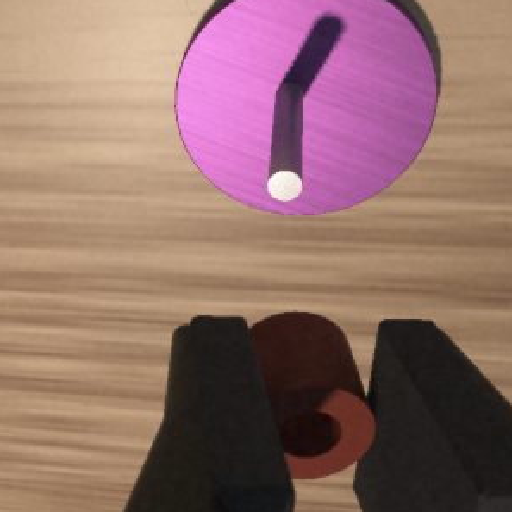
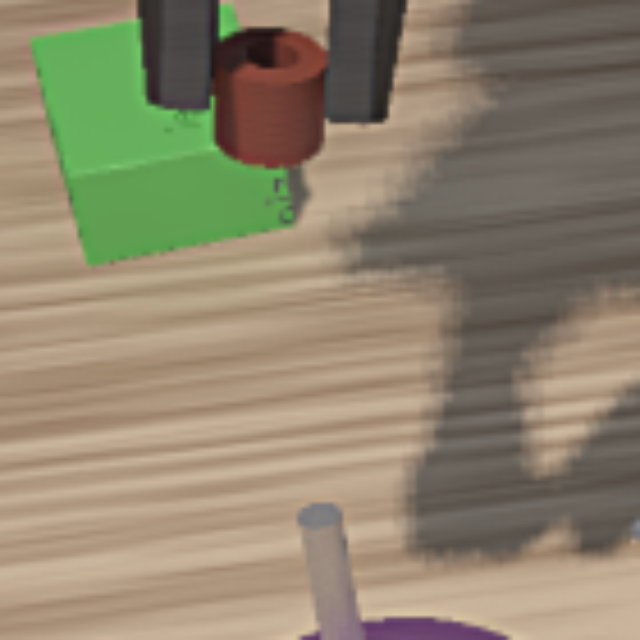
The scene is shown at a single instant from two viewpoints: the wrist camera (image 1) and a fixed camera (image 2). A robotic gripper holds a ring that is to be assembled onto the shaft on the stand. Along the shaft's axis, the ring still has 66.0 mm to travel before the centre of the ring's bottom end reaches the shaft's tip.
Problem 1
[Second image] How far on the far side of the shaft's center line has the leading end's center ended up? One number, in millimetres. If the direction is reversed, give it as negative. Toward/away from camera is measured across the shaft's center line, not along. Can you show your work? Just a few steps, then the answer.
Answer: The second image: leading end at [268, 139], shaft at [319, 515]
The first image: leading end at [289, 356], shaft at [284, 186]
Let g be the gap along the axis, d the offset away from the second image's camera, and s the offset to the right in the second image
s ≈ 2.5 mm
In the second image it looks 58.0 mm out along the axis: 0.79 g + 0.61 d = 58.0
In the first image it looks 23.8 mm out along the axis: 0.49 g - 0.87 d - 0.05 s = 23.8
Solving: g = 66.0 mm, d = 9.7 mm
So: 9.7
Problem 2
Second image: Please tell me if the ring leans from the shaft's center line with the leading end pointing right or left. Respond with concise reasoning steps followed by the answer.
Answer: Leading end at [268, 139]
10 mm back along its center line: [270, 84]
If it were straight, that would be at [258, 84]
The difference has a component of 11.8 px right
At about 6.82 px/mm, that's 11.8 / 6.82 = 1.7 mm
Its tail end leans asin(1.7 / 10) = 10° that way, so its leading end points left
So: left
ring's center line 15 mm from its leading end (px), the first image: [308, 434]
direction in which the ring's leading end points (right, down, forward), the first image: [0.02, -0.57, 0.82]
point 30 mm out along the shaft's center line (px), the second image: [292, 366]
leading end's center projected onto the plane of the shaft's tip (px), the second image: [328, 478]
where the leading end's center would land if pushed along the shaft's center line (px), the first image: [296, 144]
